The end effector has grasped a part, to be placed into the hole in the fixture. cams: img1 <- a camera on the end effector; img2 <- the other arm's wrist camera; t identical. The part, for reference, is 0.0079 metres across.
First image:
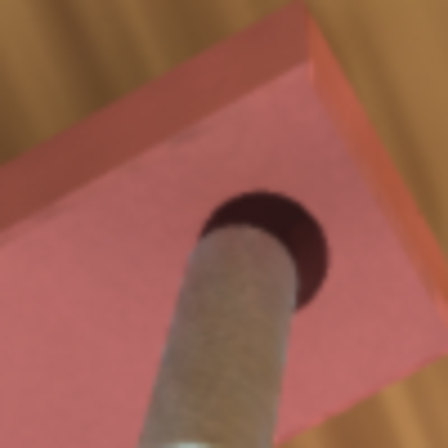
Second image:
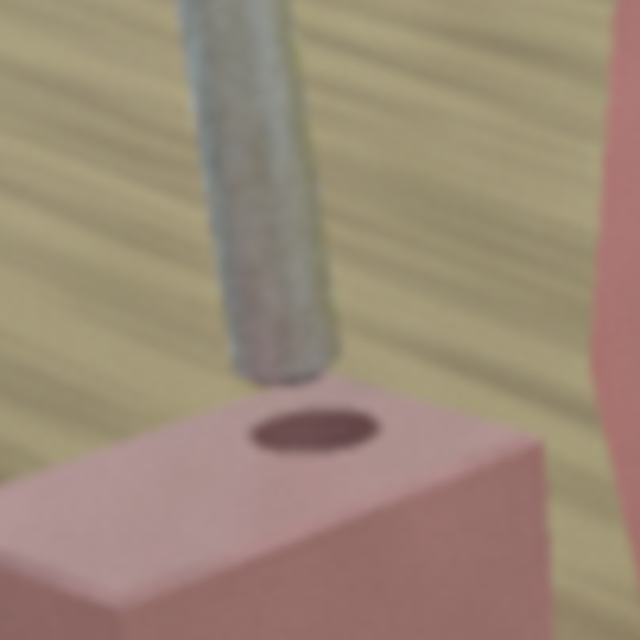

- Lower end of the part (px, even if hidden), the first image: [241, 276]
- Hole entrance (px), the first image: [263, 256]
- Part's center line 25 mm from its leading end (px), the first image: [212, 413]
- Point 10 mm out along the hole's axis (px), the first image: [265, 298]
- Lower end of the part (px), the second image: [288, 368]
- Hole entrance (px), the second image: [315, 431]
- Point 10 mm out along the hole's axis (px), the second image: [305, 298]
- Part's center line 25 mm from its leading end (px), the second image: [238, 36]
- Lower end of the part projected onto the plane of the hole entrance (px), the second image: [293, 434]
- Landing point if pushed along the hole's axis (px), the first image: [241, 256]
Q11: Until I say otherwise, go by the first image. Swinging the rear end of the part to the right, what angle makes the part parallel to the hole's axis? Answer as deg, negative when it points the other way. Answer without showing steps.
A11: +5
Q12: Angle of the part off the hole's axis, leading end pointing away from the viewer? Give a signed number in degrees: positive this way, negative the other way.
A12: -3
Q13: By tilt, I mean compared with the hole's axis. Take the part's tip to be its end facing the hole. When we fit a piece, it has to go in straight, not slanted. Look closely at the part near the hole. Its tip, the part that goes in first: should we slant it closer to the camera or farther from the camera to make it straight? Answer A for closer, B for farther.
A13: B
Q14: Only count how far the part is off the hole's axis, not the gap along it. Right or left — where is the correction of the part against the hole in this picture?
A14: Right
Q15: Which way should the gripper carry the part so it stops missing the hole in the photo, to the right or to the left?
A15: It should carry it to the right.
